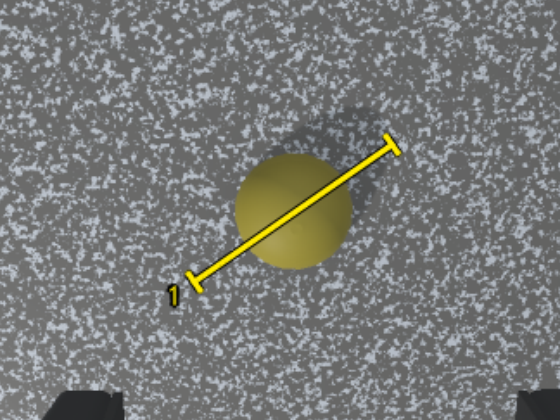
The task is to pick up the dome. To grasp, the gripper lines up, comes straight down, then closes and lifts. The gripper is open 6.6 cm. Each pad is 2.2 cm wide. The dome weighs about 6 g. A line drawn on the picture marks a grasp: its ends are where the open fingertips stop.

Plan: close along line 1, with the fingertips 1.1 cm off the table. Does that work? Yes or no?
No
